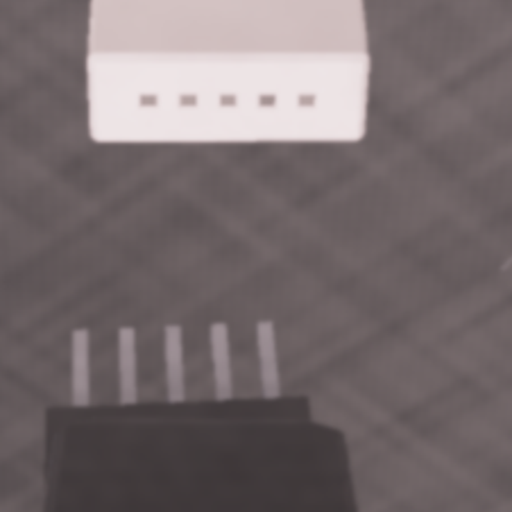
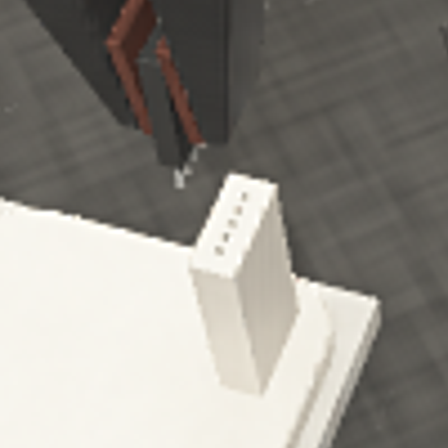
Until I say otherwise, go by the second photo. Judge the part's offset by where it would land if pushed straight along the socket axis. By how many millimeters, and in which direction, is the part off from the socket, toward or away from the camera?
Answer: 2.1 mm toward the camera
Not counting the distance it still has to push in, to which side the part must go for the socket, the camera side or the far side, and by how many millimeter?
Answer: To the far side, 2.1 mm.
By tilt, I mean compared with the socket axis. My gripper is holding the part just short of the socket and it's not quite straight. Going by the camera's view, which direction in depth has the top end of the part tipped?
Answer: Away from the camera
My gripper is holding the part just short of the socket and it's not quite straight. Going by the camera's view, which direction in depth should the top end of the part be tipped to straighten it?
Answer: Toward the camera
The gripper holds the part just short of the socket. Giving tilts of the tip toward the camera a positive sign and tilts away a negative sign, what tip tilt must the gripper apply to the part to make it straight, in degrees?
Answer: -2°
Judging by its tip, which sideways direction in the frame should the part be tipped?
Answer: Right
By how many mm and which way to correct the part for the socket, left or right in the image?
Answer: 3.0 mm right
